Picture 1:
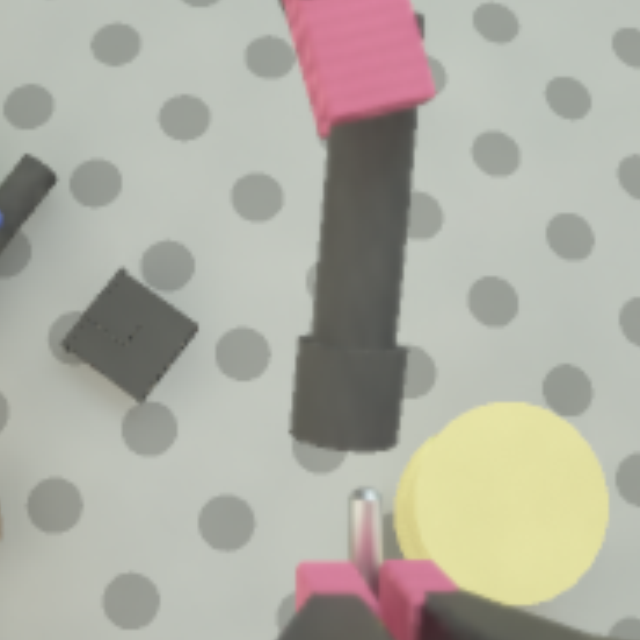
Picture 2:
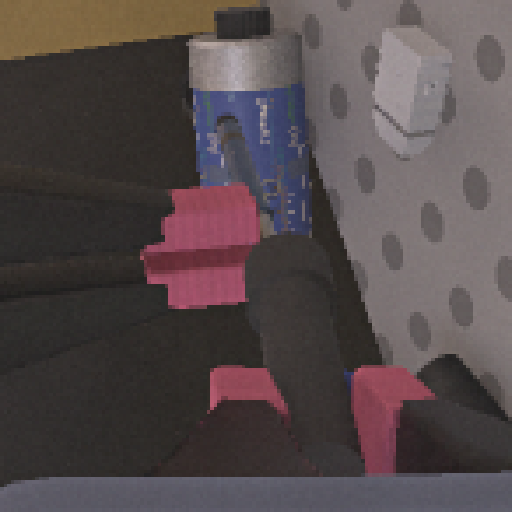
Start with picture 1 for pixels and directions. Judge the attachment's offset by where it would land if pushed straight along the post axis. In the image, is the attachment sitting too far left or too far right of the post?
Left
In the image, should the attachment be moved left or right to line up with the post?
Right
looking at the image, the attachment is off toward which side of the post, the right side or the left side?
the left side
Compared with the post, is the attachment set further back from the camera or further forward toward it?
Further back
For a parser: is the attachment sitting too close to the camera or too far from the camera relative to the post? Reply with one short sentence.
It is too far from the camera.
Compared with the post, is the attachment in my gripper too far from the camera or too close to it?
It's too far from the camera.
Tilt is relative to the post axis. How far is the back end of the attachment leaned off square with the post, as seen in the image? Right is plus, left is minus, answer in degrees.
6°
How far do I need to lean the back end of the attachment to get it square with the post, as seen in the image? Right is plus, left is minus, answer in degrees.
-6°
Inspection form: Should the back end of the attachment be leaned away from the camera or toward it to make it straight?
The back end should be leaned 2° away from the camera.
